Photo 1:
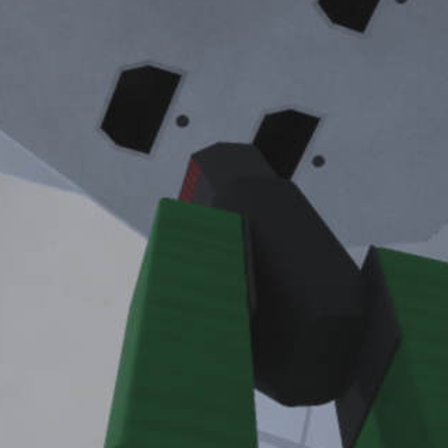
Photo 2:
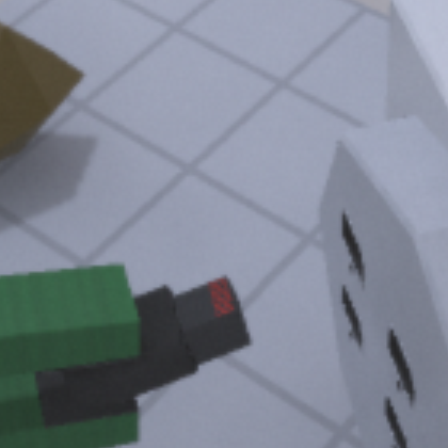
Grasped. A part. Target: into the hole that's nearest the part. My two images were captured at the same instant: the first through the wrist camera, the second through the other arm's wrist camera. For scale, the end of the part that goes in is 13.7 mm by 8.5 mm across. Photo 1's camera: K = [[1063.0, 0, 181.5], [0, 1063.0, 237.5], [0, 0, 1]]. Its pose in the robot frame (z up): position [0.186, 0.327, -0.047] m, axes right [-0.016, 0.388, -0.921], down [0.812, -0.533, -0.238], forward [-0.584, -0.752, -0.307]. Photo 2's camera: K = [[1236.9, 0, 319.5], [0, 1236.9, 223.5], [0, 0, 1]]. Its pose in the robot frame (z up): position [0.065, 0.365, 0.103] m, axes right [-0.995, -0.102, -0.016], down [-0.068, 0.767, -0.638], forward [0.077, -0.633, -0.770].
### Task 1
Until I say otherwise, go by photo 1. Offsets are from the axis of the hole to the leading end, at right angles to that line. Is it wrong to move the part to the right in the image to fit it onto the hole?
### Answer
Yes
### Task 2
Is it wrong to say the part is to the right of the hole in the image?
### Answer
No
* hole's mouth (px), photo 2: (352, 245)
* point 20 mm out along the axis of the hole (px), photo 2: (253, 270)
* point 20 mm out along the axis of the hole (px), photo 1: (153, 173)
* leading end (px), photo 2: (238, 305)
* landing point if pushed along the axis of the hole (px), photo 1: (185, 105)
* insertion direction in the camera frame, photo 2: [0.96, -0.23, 0.17]
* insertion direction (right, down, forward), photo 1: [-0.13, -0.54, 0.83]
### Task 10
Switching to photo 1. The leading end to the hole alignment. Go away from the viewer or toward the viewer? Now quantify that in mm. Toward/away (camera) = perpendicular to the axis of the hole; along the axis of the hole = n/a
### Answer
1.7 mm toward
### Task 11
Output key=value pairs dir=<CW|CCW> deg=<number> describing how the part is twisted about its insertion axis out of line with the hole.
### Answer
dir=CCW deg=7.0
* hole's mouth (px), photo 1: (138, 107)
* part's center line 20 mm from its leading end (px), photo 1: (268, 276)
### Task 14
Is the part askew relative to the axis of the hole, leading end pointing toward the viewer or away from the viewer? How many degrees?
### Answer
6.8 deg toward
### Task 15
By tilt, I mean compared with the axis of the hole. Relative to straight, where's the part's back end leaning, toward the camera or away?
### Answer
It's leaning away from the camera.
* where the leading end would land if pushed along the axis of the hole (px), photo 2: (356, 276)
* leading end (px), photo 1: (210, 185)
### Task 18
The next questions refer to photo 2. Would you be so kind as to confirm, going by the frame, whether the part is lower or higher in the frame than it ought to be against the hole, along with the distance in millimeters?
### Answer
Lower, 6.0 mm
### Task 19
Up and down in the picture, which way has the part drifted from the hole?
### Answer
Down
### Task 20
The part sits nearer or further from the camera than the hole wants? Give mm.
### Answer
Further, 3.9 mm.
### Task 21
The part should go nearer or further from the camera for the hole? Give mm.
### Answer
Nearer, 3.9 mm.
